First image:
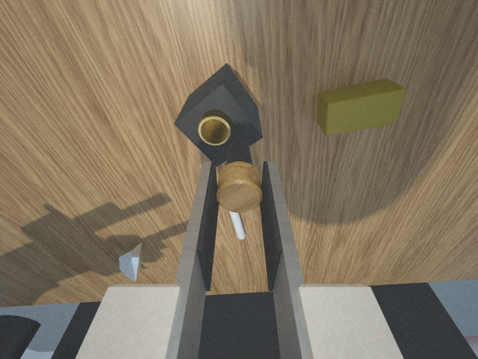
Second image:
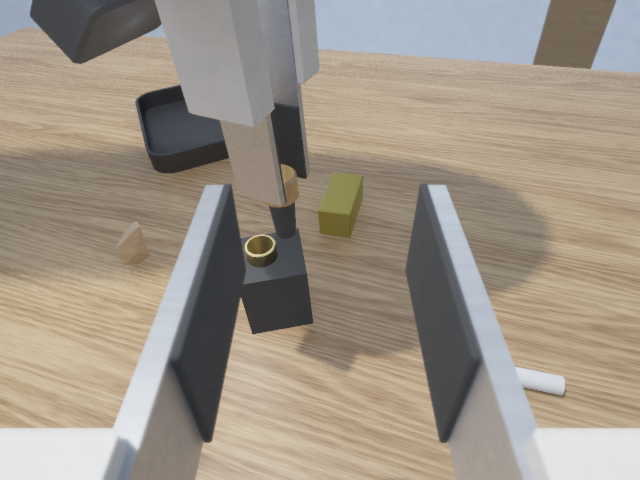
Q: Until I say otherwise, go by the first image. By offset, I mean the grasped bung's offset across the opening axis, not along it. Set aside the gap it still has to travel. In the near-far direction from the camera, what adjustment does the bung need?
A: Move it nearer the camera.
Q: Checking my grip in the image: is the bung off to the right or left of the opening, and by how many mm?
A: Right, 13 mm
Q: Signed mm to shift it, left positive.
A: 13 mm
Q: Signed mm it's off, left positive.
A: -13 mm
